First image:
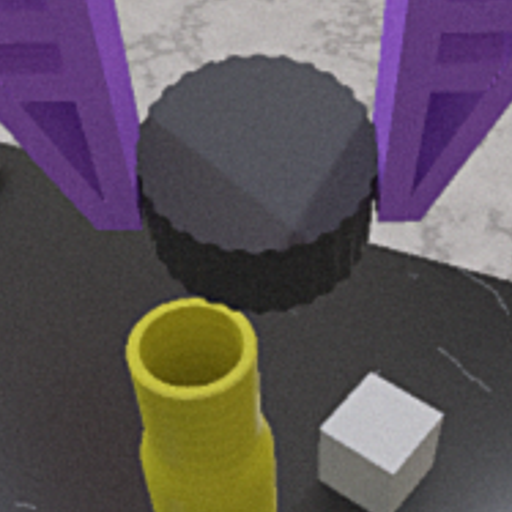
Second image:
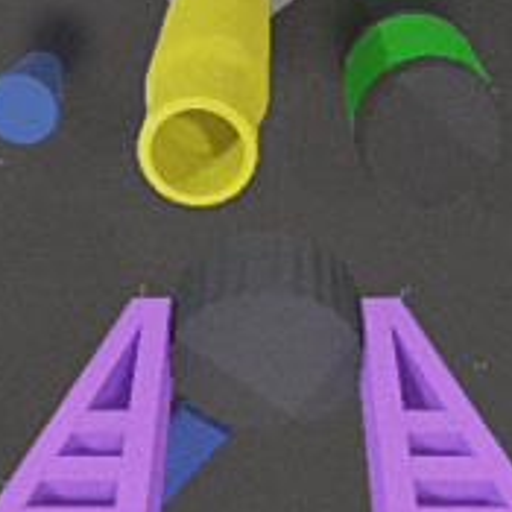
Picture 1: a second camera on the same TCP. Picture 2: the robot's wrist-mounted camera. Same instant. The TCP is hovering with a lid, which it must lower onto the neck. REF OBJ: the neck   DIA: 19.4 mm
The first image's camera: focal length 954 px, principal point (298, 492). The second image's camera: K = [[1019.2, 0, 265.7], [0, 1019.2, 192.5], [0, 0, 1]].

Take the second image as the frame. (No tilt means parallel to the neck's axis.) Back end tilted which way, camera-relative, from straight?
Away from the camera.
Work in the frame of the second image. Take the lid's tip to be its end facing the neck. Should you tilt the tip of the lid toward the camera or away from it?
away
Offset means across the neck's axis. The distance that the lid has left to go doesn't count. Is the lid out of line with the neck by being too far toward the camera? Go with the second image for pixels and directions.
No
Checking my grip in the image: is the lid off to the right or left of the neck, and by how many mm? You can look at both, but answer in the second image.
Right, 12 mm
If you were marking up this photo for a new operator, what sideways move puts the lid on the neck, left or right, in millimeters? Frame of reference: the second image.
Left, 12 mm
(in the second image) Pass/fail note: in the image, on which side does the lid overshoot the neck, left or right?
Right
